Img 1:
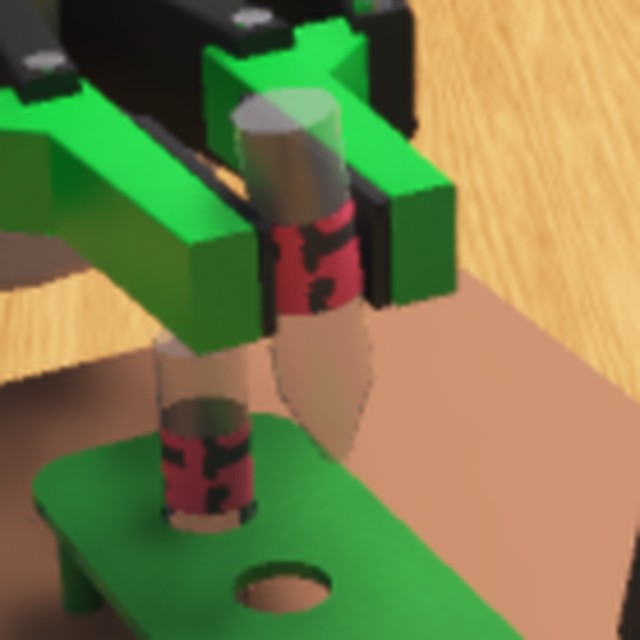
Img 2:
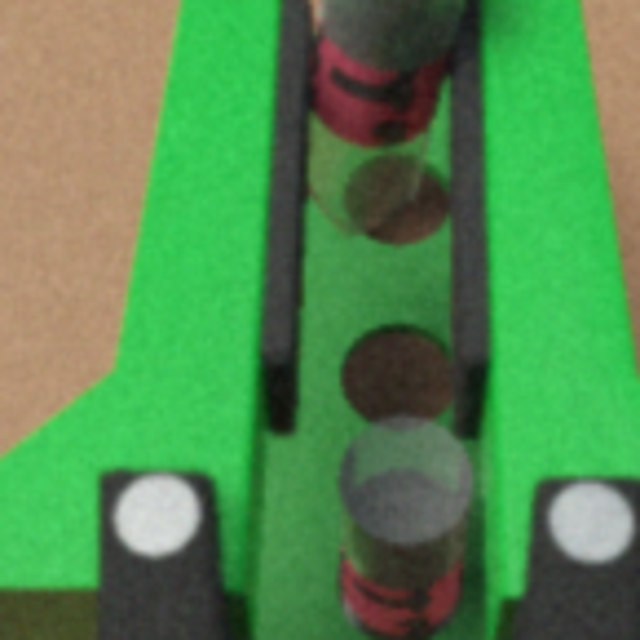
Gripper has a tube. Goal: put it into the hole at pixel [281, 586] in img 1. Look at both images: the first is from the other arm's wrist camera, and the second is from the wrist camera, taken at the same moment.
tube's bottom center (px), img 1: (336, 458)
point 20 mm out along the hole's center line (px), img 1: (273, 424)
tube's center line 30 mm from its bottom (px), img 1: (297, 198)
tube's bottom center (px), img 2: (349, 225)
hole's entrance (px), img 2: (398, 375)
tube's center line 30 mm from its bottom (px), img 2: (388, 11)
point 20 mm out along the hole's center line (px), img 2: (402, 265)
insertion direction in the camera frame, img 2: [0.00, 0.60, 0.80]
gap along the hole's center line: 17.4 mm
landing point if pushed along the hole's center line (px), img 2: (350, 322)
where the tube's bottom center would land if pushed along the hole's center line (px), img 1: (341, 599)

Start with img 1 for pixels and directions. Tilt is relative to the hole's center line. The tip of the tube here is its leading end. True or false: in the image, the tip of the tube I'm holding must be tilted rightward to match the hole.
False

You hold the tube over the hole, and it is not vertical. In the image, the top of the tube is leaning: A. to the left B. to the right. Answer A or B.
A

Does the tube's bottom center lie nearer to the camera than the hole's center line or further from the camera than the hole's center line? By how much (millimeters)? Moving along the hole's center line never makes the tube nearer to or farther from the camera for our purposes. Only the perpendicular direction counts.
nearer, 3.2 mm

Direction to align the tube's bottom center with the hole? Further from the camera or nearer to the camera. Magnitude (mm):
further, 3.2 mm

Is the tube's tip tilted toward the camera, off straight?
No.

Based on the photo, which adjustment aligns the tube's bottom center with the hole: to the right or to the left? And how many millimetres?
left, 6.5 mm

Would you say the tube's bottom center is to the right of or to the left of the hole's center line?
right

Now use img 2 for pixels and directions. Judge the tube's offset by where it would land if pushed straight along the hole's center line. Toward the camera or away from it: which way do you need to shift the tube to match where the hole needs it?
Toward

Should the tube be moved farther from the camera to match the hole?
No
